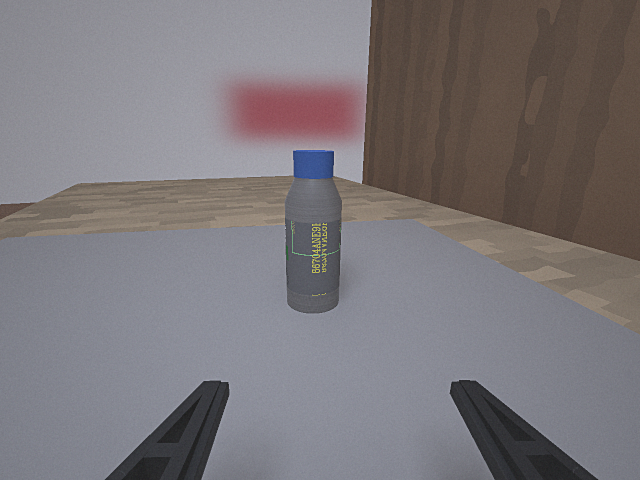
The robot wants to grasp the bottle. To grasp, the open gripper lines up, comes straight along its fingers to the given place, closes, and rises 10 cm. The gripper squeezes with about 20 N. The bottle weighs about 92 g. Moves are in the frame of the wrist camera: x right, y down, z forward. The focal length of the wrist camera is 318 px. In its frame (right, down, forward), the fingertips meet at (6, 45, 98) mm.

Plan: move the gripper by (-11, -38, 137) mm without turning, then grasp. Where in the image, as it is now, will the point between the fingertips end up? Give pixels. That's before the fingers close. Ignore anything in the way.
(313, 249)

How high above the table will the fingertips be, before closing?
44 mm

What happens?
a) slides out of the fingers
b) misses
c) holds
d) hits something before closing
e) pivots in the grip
c

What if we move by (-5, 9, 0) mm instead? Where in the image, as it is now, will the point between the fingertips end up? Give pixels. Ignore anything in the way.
(324, 415)

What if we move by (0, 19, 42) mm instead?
(334, 385)

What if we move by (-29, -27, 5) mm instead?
(250, 295)

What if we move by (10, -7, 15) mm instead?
(365, 347)

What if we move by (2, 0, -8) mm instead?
(348, 400)
